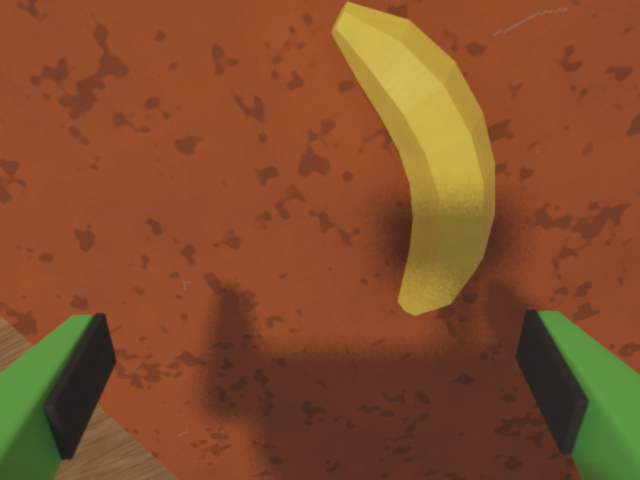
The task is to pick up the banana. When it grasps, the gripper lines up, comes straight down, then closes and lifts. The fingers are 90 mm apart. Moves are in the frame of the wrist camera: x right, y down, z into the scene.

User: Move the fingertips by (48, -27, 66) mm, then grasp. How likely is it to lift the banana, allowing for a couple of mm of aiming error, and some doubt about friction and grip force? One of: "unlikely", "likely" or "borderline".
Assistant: borderline

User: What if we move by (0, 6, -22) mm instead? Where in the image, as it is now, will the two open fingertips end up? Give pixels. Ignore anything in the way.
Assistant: (65, 392) and (563, 387)

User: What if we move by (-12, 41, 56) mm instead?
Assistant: (142, 431) and (419, 428)

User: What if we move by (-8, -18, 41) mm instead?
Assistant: (138, 249) and (441, 247)

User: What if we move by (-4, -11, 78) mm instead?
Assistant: (183, 269) and (430, 267)
